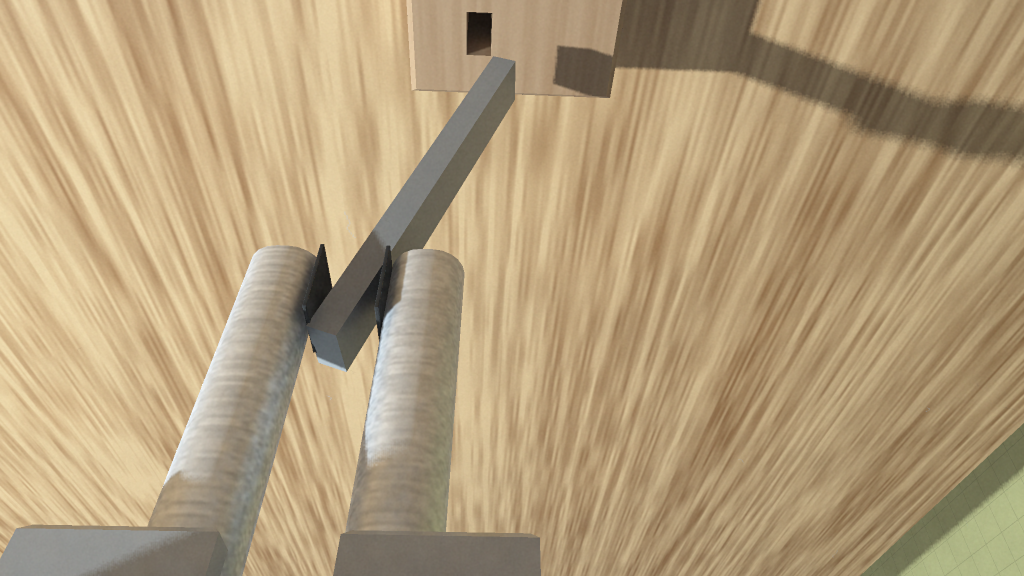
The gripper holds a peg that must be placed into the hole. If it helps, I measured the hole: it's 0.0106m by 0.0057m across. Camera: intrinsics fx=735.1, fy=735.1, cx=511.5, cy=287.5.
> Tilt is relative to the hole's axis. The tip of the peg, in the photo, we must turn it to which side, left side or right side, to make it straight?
left
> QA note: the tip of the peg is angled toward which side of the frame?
Right
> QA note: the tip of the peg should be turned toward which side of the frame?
Left
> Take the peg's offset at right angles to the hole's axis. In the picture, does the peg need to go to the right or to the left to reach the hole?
It needs to go to the left.
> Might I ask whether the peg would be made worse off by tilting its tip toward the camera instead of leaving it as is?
Yes
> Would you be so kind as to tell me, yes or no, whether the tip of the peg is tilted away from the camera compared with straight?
No
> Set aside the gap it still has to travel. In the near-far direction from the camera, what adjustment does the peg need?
Move it nearer the camera.
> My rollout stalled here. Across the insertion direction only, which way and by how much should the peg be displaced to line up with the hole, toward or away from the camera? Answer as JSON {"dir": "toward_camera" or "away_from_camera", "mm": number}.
{"dir": "toward_camera", "mm": 4.1}
